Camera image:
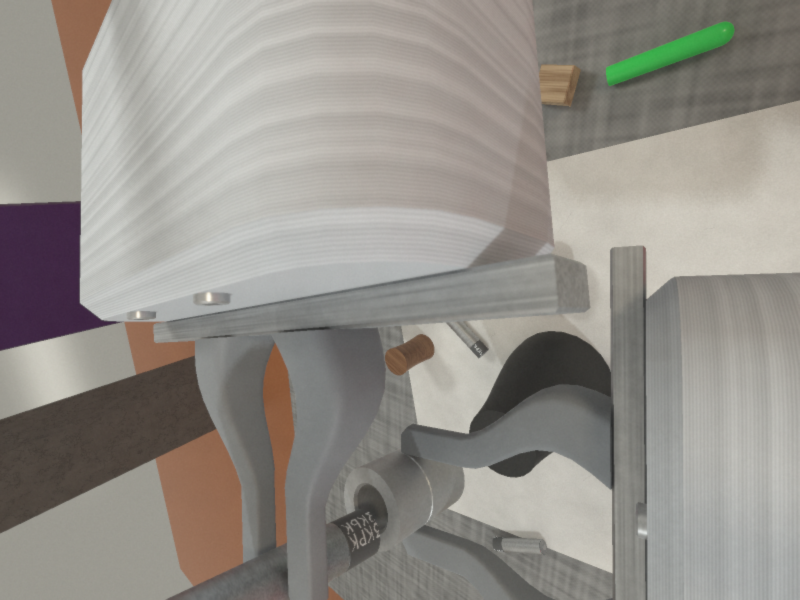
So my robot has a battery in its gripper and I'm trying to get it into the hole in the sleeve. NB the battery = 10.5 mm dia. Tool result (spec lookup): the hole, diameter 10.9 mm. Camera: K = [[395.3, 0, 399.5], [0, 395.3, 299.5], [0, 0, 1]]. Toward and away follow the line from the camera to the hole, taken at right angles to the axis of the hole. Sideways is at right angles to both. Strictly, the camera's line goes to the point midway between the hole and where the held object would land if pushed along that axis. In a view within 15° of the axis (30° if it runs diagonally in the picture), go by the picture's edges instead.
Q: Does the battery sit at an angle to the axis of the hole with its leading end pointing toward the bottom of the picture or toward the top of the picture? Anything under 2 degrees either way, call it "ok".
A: down

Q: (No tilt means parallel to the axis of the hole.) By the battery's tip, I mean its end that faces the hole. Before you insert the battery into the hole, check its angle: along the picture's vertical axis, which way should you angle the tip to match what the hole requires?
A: Up
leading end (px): [366, 531]
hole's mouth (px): [370, 508]
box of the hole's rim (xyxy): [355, 485, 385, 532]
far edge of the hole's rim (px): [358, 515]
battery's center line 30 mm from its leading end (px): [248, 594]
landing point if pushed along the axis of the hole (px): [371, 527]
